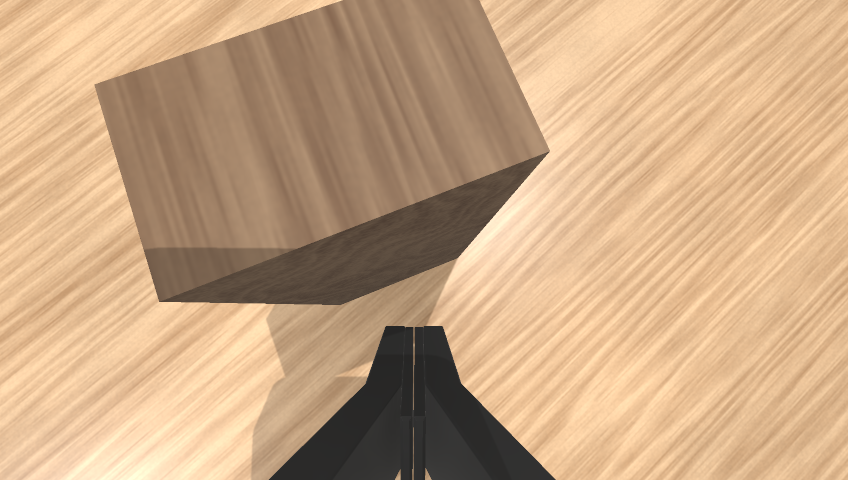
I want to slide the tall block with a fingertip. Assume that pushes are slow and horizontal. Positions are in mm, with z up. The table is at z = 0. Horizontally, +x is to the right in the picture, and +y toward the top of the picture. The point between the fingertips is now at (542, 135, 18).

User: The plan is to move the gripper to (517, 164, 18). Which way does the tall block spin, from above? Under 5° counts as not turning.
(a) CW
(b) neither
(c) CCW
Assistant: a

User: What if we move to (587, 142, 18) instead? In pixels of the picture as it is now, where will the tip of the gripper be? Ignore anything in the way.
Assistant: (613, 331)

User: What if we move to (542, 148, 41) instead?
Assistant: (413, 306)

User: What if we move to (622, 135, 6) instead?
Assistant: (723, 354)

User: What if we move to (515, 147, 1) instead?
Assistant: (316, 309)

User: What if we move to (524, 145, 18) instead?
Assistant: (336, 320)

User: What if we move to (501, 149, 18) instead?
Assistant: (237, 298)

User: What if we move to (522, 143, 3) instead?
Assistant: (342, 325)

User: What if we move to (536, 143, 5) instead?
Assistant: (392, 323)
